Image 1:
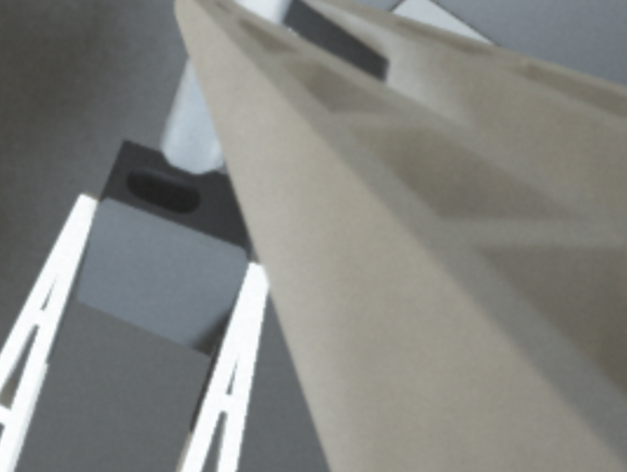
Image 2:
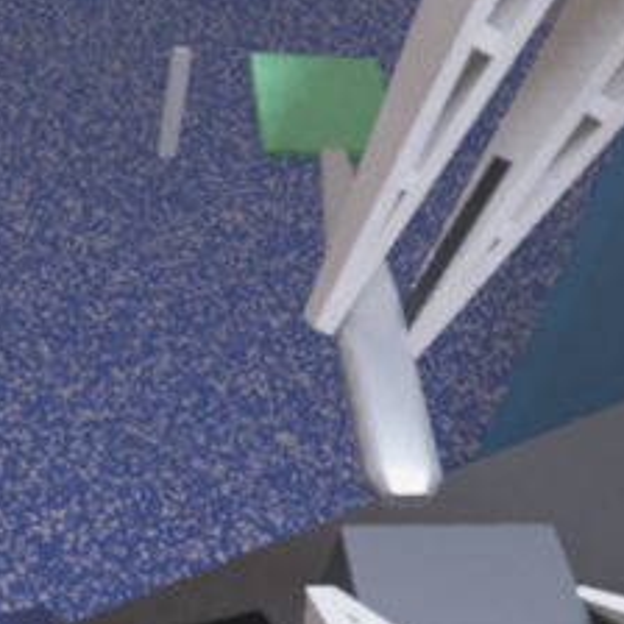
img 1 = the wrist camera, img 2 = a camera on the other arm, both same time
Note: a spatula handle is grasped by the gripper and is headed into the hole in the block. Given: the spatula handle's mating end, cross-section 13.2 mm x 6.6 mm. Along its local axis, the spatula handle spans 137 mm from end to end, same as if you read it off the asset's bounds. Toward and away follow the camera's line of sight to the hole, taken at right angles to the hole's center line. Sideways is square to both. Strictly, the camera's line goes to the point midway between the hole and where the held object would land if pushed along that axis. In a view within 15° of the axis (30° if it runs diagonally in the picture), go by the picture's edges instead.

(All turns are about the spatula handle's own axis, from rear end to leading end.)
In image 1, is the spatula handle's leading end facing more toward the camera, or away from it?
Away

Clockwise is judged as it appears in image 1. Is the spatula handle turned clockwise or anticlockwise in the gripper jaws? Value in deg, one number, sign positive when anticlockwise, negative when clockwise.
-25

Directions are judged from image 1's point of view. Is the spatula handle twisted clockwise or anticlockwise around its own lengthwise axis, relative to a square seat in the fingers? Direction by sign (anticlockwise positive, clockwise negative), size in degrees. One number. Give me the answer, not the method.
-25
